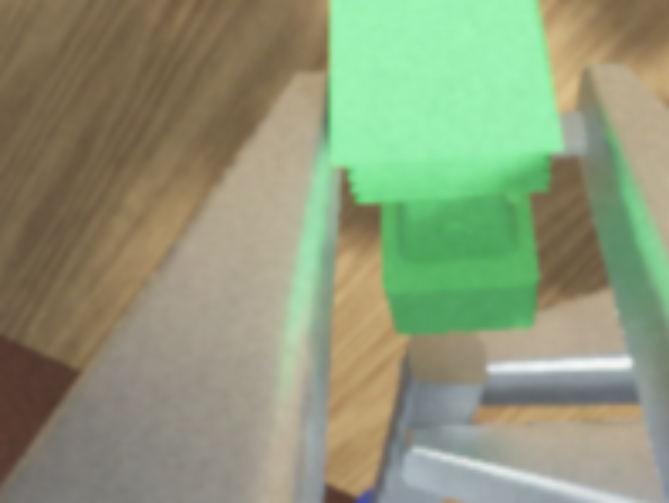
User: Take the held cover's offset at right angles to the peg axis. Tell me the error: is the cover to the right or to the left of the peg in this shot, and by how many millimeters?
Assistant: To the left, 1.5 millimeters
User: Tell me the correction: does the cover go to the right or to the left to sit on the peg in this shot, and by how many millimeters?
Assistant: To the right, 1.5 millimeters
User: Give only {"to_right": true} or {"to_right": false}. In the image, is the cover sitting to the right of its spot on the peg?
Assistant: {"to_right": false}
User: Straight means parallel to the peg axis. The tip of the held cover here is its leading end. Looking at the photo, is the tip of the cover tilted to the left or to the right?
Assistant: To the right.
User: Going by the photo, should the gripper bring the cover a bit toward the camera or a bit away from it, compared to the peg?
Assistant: A bit toward the camera, 1.1 mm.
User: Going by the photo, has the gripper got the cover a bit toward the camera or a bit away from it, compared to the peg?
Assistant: A bit away from the camera, 1.1 mm.
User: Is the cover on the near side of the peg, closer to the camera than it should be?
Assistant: No
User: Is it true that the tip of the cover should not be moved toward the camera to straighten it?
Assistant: No
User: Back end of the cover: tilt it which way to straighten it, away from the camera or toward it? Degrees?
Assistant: Away from the camera, 17.4°
